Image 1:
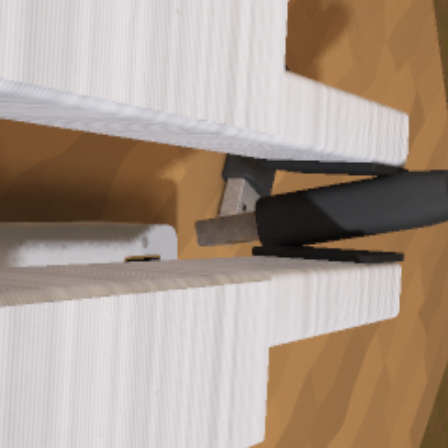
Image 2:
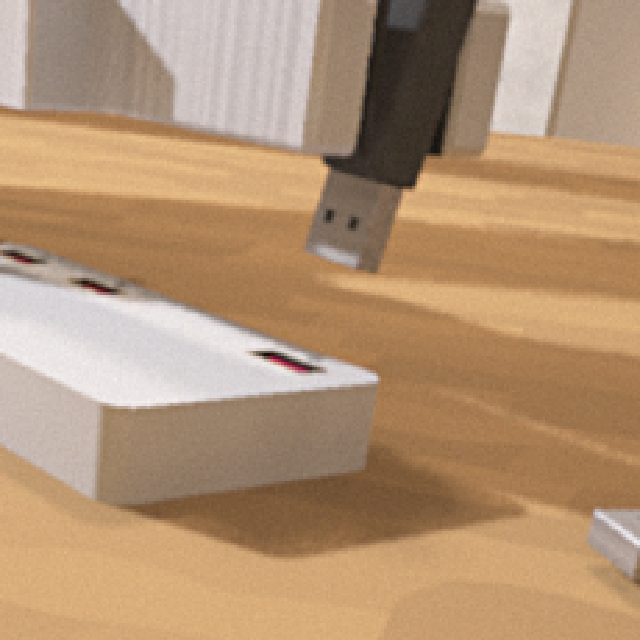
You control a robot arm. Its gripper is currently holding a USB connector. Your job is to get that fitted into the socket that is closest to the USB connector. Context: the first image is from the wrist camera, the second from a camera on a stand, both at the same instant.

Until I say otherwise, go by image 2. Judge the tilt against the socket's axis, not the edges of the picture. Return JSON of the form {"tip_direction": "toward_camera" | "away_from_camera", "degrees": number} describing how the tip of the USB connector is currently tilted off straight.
{"tip_direction": "toward_camera", "degrees": 7}
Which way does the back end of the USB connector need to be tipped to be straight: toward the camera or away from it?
The back end needs to be tipped toward the camera.
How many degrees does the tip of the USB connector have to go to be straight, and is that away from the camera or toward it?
7°, away from the camera
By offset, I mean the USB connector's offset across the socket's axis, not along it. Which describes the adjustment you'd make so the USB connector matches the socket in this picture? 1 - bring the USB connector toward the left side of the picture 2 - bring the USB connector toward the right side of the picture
1
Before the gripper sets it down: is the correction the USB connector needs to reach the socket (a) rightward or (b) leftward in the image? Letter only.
b
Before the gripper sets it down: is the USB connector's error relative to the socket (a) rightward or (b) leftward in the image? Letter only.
a
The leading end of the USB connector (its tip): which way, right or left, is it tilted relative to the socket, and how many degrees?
Left, 10°
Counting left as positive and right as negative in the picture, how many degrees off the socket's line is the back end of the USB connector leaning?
-10°
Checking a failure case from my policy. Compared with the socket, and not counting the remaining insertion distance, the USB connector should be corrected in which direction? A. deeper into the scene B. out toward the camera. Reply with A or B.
B
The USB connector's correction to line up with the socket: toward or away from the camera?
Toward
